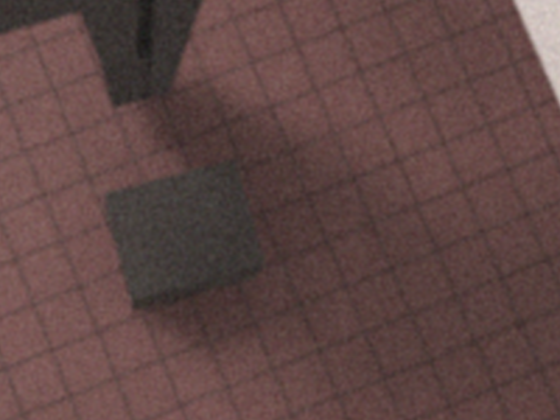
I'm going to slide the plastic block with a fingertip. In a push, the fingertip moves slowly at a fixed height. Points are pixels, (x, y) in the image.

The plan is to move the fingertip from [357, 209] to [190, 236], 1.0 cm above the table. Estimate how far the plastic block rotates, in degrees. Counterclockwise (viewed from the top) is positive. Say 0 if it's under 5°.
0
